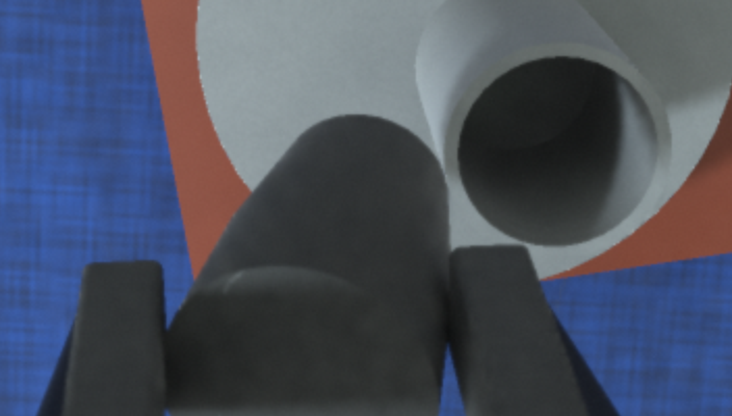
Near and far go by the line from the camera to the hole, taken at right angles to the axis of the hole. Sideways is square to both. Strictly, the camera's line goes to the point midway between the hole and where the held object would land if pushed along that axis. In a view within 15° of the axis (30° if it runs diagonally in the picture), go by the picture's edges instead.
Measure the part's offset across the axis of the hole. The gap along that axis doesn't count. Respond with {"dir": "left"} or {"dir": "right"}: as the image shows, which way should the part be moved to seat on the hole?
{"dir": "right"}

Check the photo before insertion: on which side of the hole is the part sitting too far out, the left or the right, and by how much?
The left, 24 mm

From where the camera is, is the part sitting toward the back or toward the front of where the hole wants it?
front

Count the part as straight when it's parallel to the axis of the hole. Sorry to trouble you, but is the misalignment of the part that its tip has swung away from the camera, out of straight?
No

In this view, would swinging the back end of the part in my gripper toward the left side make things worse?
Yes

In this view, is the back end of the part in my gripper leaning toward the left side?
Yes
